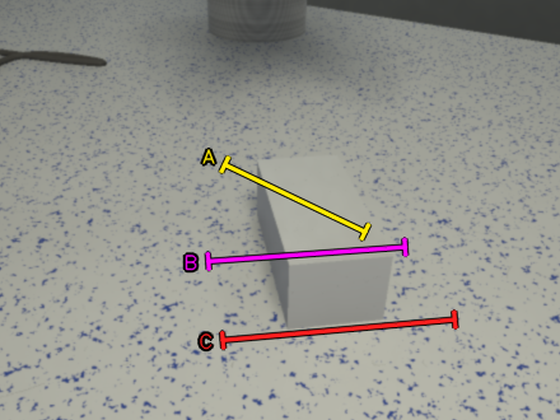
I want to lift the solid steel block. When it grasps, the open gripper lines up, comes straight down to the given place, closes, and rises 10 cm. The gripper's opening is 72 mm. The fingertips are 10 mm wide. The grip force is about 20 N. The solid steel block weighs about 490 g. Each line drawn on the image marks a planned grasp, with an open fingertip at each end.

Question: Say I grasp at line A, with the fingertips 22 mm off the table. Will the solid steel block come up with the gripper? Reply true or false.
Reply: false
